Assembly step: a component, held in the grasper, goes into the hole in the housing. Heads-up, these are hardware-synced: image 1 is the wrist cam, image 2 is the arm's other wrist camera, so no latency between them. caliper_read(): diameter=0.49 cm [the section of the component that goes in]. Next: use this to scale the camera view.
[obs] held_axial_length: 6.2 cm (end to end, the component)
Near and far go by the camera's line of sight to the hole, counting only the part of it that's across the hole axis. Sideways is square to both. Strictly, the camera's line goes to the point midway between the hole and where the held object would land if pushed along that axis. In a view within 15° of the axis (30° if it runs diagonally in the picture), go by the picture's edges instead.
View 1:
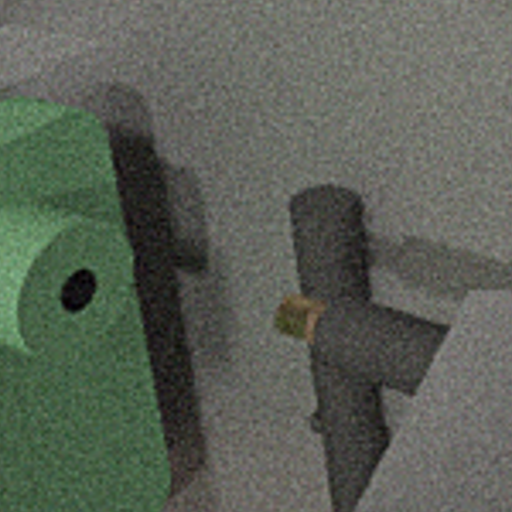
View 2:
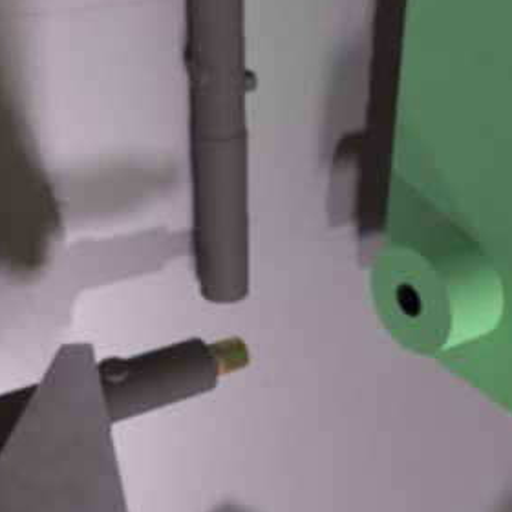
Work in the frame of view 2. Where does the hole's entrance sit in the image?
(408, 300)

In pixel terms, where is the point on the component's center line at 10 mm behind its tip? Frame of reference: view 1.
(360, 337)

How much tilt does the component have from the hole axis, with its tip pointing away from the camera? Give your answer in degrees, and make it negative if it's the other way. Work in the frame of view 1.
-1

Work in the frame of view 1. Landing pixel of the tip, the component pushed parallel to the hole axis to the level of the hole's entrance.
(102, 254)

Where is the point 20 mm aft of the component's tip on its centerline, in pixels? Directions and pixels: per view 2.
(122, 389)

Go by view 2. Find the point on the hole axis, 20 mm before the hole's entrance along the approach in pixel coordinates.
(305, 335)

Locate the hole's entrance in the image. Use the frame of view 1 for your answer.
(78, 290)

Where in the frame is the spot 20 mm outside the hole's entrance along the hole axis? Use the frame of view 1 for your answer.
(206, 332)

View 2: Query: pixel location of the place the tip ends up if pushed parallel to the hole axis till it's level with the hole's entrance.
(388, 301)

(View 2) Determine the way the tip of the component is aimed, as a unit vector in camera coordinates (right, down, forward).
[0.90, -0.20, 0.38]

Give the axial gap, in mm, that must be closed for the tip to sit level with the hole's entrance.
28.7 mm

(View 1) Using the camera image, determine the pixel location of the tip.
(287, 312)

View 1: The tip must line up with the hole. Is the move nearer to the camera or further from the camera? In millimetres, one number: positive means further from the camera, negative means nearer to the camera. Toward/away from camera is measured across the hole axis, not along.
-1.3

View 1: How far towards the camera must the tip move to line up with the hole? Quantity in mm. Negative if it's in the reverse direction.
1.3

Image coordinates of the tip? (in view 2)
(240, 351)
